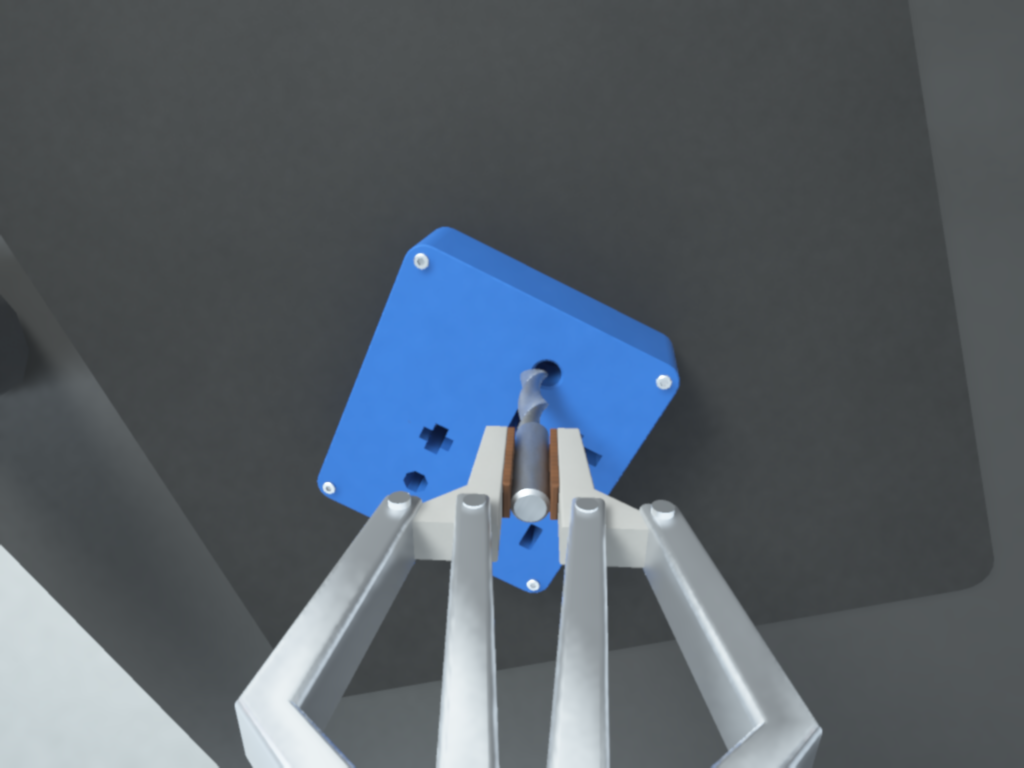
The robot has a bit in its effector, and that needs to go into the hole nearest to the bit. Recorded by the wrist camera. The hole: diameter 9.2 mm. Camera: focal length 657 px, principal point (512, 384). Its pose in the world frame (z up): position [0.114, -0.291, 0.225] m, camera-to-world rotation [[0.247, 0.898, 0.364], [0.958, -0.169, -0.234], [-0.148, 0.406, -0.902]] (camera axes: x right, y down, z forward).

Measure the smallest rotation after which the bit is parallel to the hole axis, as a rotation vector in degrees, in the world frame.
[6, -1, 0]
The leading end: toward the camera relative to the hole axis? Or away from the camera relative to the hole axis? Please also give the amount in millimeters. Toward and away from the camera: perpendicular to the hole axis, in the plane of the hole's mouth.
1.0 mm away
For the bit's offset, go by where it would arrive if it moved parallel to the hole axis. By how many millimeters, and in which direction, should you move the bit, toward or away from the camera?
1.0 mm toward the camera
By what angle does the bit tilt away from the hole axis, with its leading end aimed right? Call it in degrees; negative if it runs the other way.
-5.9
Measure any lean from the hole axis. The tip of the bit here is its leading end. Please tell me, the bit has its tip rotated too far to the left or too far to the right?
Too far to the left.
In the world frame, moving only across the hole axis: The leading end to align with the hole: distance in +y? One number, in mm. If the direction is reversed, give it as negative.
4.1
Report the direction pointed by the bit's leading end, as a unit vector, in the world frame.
[-0.02, -0.10, -0.99]
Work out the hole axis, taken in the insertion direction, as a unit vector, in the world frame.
[0.00, 0.00, -1.00]
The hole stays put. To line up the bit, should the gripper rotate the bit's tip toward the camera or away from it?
Rotate the tip 1.7° toward the camera.
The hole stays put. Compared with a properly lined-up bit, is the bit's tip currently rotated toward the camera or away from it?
The tip is rotated 1.7° away from the camera.
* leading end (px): (534, 374)
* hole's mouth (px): (547, 374)
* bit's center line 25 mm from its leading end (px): (533, 408)
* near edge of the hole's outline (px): (550, 362)
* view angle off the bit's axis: 23.2 deg
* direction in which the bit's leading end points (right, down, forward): [0.04, -0.41, 0.91]
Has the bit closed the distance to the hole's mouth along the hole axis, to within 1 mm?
yes
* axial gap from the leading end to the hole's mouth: 0.6 mm
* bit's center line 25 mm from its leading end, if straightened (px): (523, 408)
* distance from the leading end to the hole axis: 4.2 mm
